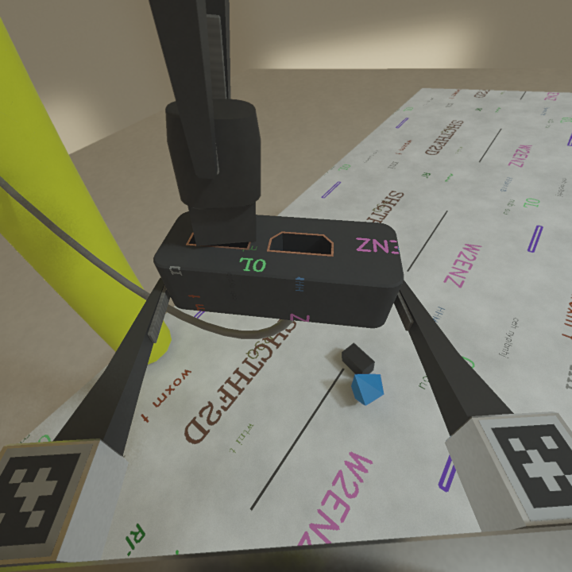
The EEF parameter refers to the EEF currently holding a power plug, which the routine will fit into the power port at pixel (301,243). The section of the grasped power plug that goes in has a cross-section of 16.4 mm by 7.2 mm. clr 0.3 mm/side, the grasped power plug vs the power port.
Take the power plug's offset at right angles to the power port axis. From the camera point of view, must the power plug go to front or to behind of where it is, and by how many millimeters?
To front, 4.9 mm
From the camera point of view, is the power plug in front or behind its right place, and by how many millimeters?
Behind, 4.9 mm
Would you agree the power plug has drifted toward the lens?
No
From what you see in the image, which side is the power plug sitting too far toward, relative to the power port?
The left
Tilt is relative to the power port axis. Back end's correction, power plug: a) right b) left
b
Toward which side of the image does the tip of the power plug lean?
Left
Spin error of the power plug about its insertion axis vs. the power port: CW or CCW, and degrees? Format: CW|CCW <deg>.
CCW 19
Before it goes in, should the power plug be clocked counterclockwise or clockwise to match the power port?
clockwise
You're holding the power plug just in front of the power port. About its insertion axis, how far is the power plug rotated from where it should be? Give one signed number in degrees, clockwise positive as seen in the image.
-19°
